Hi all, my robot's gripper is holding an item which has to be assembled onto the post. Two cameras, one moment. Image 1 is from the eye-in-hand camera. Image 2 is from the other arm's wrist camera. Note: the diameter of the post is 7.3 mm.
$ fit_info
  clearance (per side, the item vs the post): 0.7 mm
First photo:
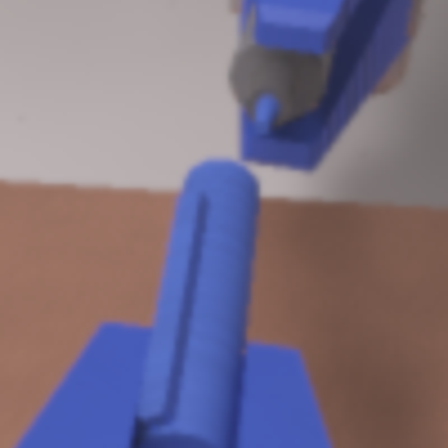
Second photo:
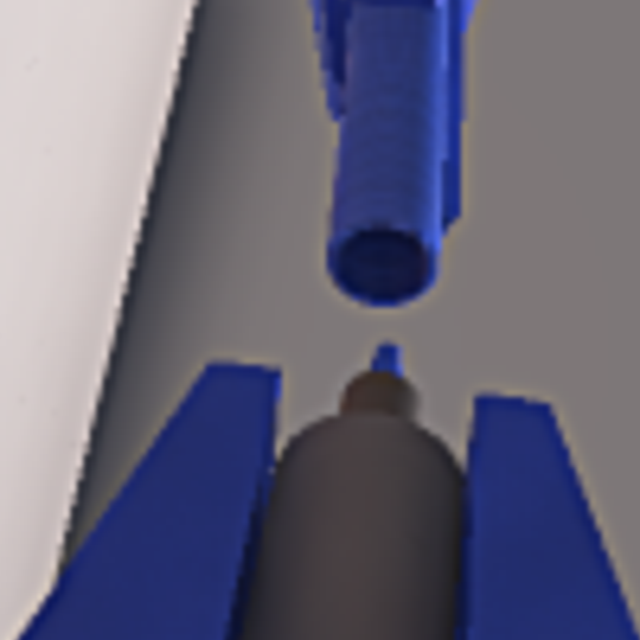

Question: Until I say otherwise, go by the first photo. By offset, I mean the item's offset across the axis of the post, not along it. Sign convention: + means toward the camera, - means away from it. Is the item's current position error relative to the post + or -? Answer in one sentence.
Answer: The error is -.
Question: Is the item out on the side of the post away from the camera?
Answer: Yes
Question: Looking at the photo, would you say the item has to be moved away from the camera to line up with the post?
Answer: No
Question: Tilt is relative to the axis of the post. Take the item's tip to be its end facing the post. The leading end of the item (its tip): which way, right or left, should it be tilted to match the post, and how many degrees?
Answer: Right, 5.1°
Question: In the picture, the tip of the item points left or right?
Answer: left
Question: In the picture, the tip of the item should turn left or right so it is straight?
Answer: right
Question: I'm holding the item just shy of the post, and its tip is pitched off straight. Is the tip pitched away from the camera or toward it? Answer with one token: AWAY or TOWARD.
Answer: TOWARD
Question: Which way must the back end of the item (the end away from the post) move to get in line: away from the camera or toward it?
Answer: Toward it
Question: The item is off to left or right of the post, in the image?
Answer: Left
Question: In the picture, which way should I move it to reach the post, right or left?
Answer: right
